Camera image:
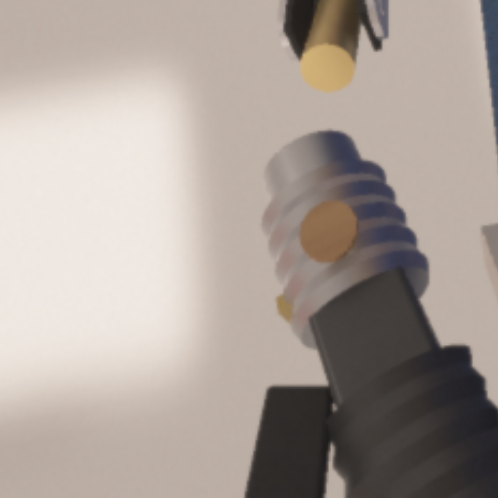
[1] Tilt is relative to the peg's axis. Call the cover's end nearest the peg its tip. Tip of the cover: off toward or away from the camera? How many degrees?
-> Toward, 12°

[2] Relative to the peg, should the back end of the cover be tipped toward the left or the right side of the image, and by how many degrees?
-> Toward the left side, 28 degrees

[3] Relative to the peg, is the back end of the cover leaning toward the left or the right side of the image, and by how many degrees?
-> Toward the right side, 28 degrees

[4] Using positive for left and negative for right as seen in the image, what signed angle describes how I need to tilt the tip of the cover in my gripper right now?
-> -28°

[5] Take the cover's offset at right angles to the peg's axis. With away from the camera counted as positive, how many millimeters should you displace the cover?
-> -3 mm

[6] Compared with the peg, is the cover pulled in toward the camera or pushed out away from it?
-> Pushed out
